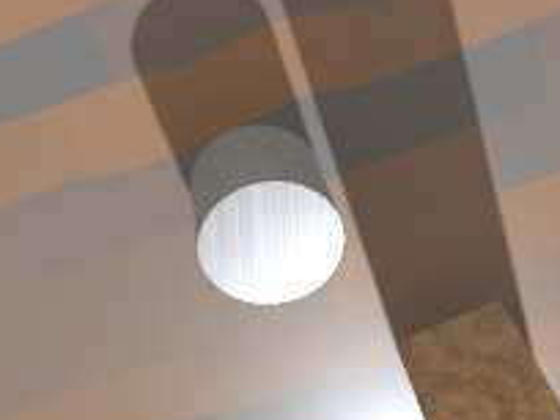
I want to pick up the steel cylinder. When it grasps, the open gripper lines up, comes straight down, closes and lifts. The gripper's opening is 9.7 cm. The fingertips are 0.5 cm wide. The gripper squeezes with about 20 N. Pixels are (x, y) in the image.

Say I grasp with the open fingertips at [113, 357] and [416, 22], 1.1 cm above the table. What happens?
It's held firmly, and lifts cleanly.
